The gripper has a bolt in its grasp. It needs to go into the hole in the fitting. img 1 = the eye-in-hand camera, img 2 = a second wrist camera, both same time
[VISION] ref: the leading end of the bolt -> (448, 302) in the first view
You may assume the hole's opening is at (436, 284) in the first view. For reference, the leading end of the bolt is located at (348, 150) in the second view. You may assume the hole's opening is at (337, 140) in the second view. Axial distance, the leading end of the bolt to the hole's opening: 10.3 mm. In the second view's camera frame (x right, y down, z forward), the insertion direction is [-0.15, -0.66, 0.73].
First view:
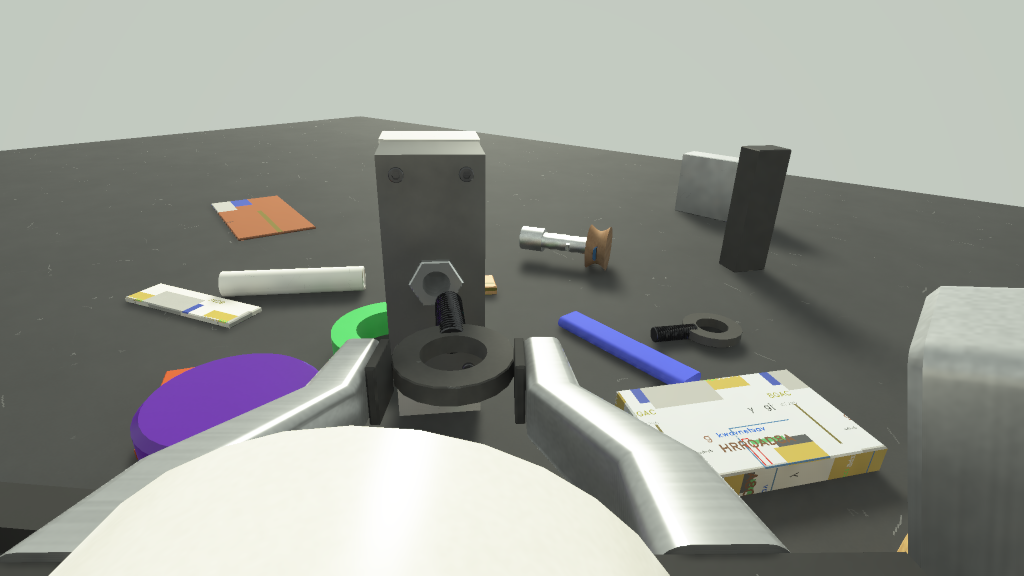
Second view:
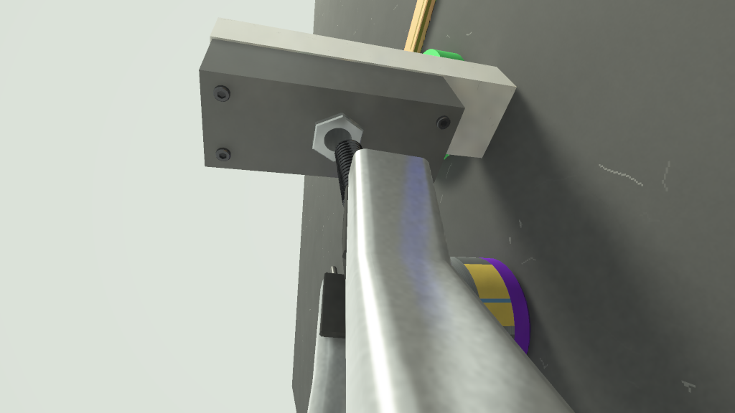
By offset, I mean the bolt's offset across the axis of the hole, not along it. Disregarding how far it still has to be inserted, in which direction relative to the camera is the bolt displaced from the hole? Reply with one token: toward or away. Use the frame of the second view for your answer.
toward
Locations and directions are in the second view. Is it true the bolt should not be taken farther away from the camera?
No
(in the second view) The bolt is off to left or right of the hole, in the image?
Right
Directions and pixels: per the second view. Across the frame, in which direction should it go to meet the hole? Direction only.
left
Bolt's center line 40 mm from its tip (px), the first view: (455, 379)
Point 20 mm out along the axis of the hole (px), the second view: (345, 180)
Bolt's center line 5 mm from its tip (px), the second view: (350, 161)
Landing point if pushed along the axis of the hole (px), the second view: (344, 131)
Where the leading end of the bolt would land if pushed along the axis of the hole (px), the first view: (447, 288)
